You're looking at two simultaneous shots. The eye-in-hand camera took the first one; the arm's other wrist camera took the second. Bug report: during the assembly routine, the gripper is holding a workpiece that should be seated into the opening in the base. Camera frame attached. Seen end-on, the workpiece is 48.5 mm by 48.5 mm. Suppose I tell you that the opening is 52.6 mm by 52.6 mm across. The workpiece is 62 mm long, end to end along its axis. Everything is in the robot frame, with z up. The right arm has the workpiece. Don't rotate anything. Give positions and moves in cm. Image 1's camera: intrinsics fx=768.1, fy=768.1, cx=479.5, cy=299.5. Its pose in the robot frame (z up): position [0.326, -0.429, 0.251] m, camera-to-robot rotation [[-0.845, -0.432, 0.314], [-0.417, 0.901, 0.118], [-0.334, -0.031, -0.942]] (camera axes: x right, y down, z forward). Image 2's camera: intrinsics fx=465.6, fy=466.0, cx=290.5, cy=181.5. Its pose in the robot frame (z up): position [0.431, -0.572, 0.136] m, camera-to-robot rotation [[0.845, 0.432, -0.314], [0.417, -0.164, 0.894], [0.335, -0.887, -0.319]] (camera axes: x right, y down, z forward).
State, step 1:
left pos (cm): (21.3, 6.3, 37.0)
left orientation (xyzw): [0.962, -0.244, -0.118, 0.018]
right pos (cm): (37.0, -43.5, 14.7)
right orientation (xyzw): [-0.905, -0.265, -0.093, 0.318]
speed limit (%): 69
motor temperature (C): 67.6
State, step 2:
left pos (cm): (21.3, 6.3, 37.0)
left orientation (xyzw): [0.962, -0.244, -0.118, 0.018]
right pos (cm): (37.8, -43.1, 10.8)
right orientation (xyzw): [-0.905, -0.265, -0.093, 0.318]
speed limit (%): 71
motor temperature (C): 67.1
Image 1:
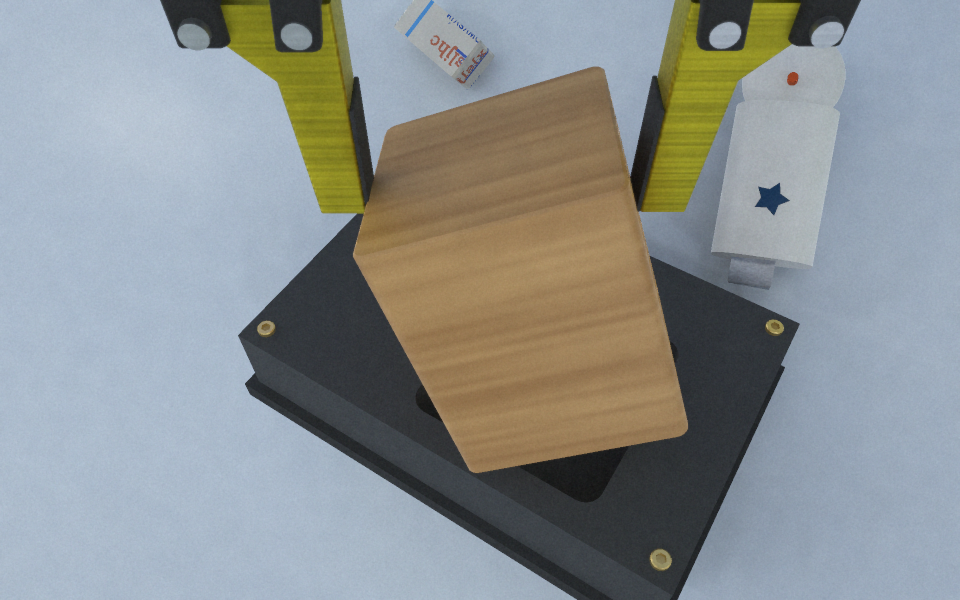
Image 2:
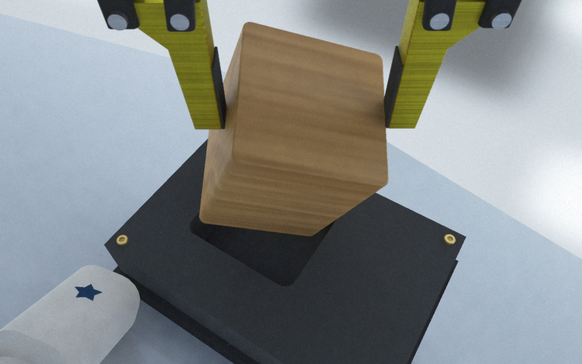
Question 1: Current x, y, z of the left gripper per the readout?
(21.3, 6.3, 37.0)
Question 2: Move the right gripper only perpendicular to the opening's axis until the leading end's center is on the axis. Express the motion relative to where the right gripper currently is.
(0.7, -0.5, -0.4)
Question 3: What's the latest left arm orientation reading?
[0.962, -0.244, -0.118, 0.018]
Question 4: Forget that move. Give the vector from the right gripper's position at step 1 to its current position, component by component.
(0.8, 0.4, -3.9)
